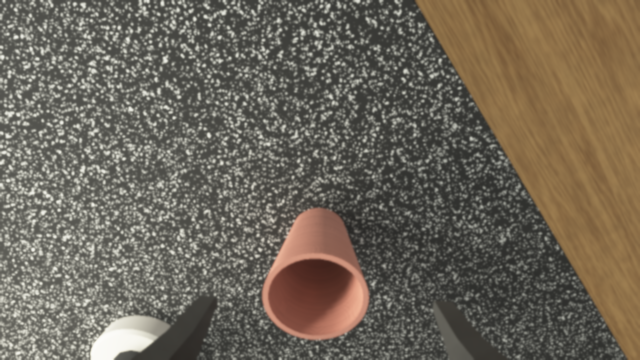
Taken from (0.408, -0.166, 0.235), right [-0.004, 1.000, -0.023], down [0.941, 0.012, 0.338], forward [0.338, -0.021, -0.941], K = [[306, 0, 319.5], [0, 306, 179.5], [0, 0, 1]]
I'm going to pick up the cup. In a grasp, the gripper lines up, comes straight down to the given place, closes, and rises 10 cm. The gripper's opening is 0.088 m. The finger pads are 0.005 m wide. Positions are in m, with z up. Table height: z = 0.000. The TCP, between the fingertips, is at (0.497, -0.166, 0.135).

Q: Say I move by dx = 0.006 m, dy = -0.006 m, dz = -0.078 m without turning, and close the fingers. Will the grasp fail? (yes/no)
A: yes
